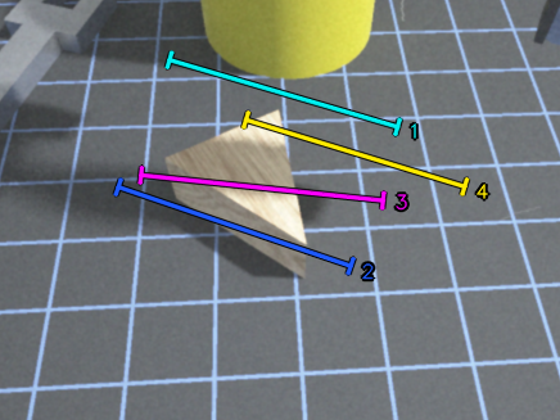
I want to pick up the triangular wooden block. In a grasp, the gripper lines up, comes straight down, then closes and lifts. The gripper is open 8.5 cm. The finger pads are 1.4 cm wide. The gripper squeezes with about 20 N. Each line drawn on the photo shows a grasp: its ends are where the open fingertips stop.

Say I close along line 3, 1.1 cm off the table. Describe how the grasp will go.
It's held firmly, and lifts cleanly.
